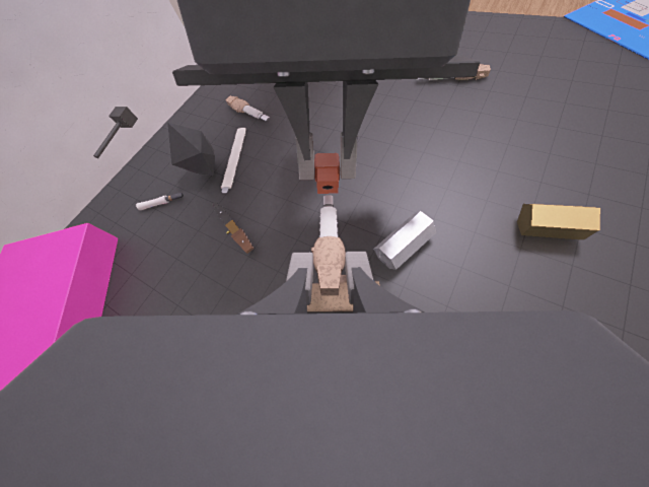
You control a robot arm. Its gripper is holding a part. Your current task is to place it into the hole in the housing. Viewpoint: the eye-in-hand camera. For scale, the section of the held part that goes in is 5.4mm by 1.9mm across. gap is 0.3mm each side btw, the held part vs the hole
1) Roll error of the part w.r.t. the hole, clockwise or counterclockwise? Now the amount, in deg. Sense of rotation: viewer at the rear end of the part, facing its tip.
Unclear from this view: probably between 21 deg clockwise and 9 deg counterclockwise. A closer look or another angle would help.

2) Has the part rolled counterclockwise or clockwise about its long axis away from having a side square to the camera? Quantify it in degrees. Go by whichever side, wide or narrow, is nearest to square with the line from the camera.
Hard to tell from this view: probably between 6 deg clockwise and 24 deg counterclockwise. A closer look or another angle would help.

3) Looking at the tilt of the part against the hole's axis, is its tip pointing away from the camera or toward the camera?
away

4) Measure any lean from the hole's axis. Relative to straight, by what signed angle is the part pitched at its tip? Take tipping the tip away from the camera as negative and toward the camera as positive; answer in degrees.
-2°

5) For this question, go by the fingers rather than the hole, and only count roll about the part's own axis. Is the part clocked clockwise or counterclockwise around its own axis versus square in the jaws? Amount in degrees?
Can't tell exactly from this view: somewhere between 21 deg clockwise and 10 deg counterclockwise. A closer look or another angle would help.

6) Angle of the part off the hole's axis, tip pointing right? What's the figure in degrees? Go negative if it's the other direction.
1
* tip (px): [328, 196]
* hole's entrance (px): [327, 187]
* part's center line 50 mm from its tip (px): [329, 269]
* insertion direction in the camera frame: [-0.01, -0.75, 0.66]
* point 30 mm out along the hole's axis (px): [329, 224]
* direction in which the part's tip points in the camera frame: [0.00, -0.73, 0.69]
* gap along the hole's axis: 8.1 mm
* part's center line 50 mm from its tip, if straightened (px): [330, 271]
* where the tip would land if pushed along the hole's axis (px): [327, 187]
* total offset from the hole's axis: 0.0 mm
